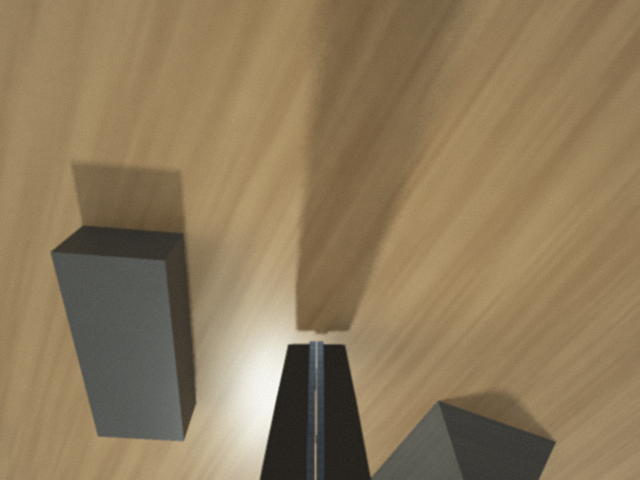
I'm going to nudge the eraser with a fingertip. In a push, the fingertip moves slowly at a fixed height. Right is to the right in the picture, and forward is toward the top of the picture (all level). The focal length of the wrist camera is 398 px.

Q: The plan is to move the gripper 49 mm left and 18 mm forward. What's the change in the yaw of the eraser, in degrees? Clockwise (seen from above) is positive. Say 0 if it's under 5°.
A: -33
